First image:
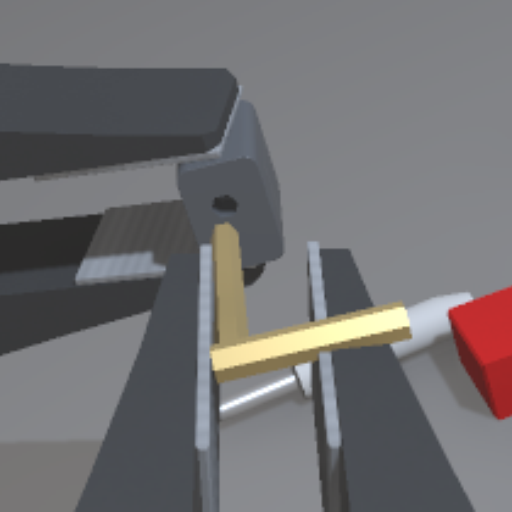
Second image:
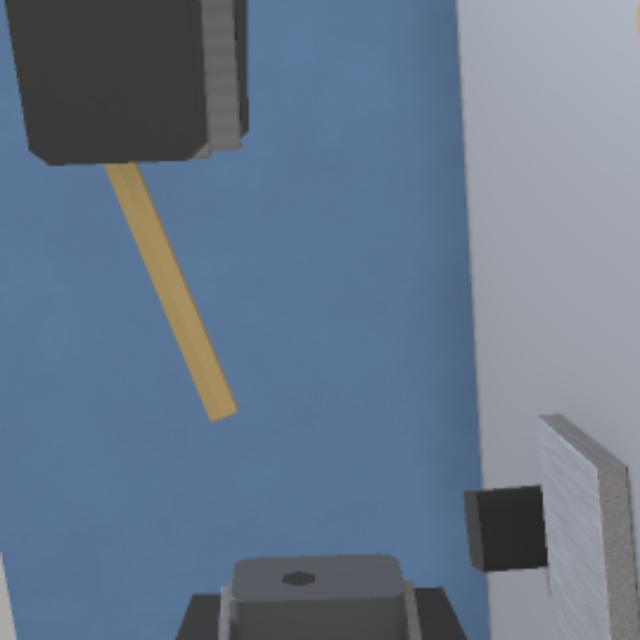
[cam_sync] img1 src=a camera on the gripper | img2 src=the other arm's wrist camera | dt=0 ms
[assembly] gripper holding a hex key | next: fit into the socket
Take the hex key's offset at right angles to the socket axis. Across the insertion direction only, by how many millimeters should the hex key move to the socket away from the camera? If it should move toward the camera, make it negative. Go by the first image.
+7.2 mm
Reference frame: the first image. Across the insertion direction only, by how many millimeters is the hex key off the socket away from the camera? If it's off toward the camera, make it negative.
-7.2 mm
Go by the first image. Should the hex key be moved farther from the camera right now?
Yes
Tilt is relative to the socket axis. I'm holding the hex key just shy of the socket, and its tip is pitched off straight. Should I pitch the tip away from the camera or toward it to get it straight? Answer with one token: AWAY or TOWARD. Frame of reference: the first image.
TOWARD
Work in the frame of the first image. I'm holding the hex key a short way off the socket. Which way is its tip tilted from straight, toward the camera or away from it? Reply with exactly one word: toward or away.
away
